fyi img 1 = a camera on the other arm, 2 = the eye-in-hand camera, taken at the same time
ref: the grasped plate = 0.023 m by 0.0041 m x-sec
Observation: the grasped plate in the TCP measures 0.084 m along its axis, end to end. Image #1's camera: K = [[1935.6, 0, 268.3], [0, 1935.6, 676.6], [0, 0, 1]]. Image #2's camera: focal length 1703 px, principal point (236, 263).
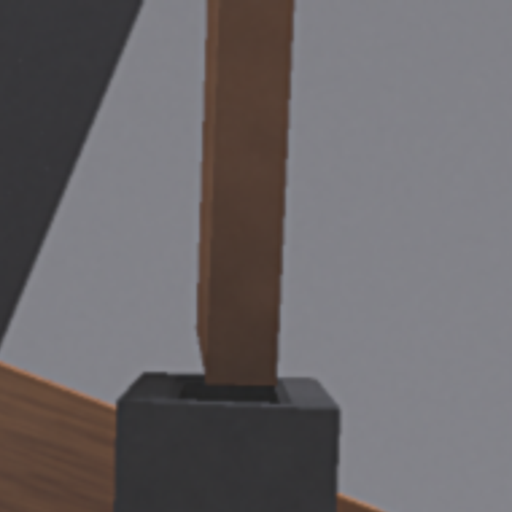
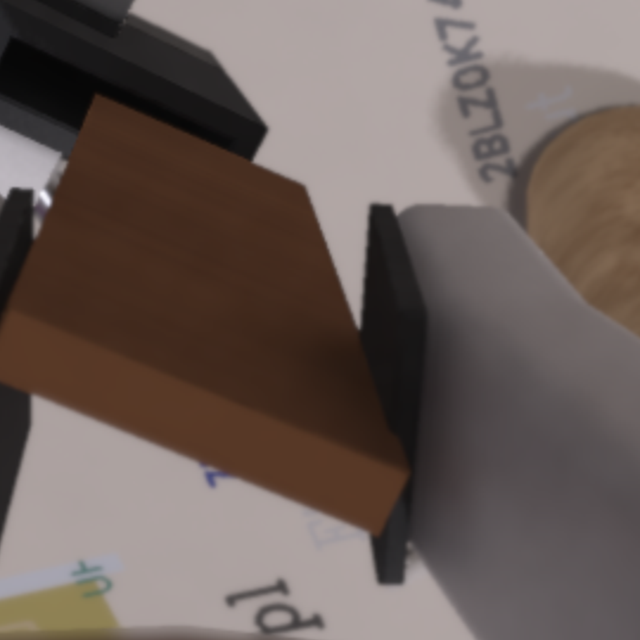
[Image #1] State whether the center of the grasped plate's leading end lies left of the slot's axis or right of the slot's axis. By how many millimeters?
0.1 mm right
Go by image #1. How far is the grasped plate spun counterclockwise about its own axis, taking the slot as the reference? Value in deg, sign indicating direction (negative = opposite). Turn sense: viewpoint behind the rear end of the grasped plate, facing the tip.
+3
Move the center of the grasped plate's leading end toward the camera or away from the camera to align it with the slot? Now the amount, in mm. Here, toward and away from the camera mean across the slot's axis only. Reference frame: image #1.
9.2 mm toward
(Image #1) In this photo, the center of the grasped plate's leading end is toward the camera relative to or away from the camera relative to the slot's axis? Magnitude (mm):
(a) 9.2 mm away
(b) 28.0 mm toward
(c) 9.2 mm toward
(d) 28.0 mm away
a
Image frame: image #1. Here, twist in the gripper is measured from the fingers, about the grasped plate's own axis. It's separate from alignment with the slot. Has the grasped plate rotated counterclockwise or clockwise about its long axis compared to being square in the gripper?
clockwise
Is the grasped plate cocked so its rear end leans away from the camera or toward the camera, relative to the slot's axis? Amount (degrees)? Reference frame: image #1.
6° toward
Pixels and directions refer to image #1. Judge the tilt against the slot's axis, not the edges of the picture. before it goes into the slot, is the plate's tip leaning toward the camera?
no
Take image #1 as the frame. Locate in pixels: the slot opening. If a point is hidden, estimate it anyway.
(229, 387)
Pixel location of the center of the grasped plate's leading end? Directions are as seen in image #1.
(232, 358)
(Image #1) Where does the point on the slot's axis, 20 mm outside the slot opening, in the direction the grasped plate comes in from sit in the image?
(241, 26)
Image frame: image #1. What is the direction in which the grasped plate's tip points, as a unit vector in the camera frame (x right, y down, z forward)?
[-0.04, 0.95, 0.30]
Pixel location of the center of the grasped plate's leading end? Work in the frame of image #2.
(193, 157)
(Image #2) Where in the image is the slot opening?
(111, 115)
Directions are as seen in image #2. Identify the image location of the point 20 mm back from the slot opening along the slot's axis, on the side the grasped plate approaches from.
(123, 156)
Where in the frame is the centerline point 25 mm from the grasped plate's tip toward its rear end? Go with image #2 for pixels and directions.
(194, 205)
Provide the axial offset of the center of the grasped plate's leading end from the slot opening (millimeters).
1.3
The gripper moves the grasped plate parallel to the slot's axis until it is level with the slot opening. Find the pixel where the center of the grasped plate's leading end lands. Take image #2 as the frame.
(192, 154)
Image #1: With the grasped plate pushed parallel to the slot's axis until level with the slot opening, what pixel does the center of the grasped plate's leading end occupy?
(232, 379)
